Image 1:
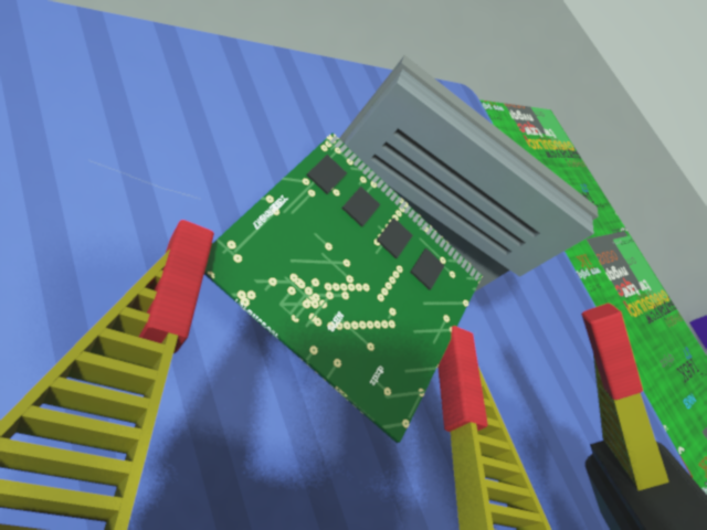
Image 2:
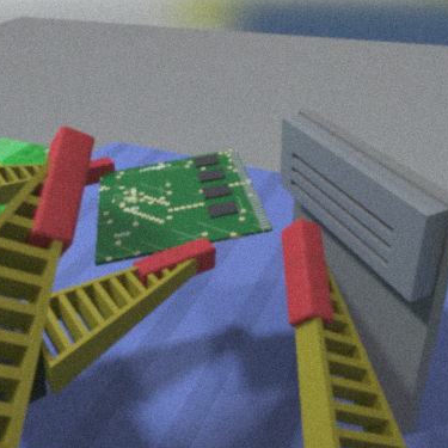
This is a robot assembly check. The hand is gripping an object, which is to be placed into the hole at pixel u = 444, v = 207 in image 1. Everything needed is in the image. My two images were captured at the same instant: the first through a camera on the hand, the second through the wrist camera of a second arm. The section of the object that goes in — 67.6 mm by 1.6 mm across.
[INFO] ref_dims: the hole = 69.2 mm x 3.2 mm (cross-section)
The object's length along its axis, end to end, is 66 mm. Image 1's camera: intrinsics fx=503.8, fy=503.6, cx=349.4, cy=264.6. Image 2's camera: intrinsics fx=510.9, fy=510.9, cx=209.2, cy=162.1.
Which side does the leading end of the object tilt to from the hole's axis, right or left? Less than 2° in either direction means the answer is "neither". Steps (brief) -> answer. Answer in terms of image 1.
Leading end at (408, 206)
50 mm back along its center line: (331, 311)
If it were straight, that would be at (375, 330)
The difference has a component of 47.1 px left
At about 3.8 px/mm, that's 47.1 / 3.8 = 12.4 mm
Its back end leans asin(12.4 / 50) = 14° that way, so its leading end points right
Final answer: right

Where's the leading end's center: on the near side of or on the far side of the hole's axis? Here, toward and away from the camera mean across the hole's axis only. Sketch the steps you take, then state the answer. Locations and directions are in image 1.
Image 1: leading end at (408, 206), hole at (444, 207)
Image 2: leading end at (251, 184), hole at (332, 218)
Let g be the gap along the axis, d the offset away from image 1's camera, and s the offset to the right in image 1
s ≈ -12.4 mm
In image 1 it looks 1.7 mm out along the axis: 0.65 g + 0.76 d + 0.04 s = 1.7
In image 2 it looks -22.9 mm across the axis (down is positive): 0.99 d + 0.17 s = -22.9
Solving: g = 27.9 mm, d = -21.0 mm
Final answer: near side

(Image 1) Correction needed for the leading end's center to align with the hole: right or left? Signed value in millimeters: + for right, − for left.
12.4

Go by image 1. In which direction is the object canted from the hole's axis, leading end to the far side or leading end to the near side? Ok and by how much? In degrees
2° to the far side
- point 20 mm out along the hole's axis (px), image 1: (437, 242)
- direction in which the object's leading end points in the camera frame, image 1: [0.48, -0.62, 0.62]
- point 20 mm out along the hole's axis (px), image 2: (291, 229)
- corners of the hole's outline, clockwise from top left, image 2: (291, 178), (388, 261), (387, 268), (290, 184)
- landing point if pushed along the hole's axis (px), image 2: (307, 171)
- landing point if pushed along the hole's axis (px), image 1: (421, 156)

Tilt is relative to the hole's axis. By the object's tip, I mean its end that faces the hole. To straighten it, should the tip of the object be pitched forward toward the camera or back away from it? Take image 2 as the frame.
The tip should be pitched back away from the camera.

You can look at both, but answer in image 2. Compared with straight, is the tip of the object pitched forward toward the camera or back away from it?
The tip is pitched forward toward the camera.
